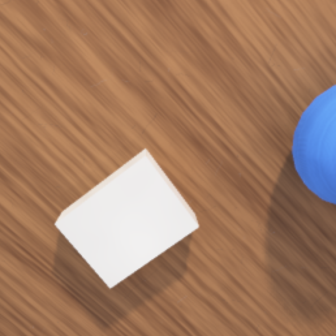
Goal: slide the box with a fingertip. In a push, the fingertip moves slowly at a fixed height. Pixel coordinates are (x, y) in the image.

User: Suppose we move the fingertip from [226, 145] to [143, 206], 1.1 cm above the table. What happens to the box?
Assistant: It slides along with almost no turn.
